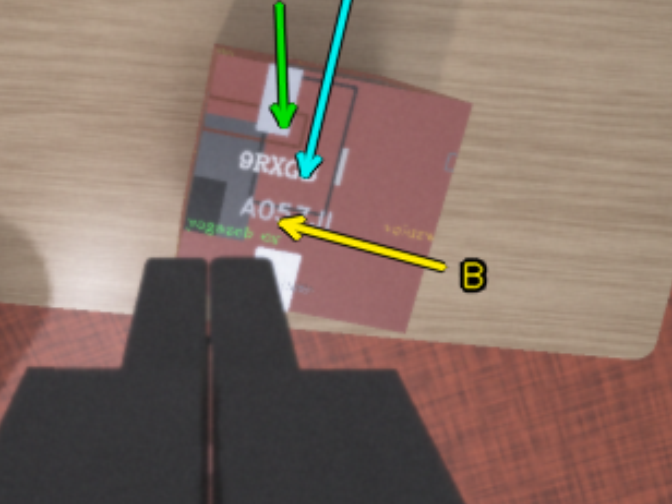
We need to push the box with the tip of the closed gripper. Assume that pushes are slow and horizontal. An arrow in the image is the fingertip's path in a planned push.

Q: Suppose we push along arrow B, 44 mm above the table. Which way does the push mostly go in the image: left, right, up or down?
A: left

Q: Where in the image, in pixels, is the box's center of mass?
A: (294, 165)

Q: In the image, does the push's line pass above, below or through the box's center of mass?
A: Below it

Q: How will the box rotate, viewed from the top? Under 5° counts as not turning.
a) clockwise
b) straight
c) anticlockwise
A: a
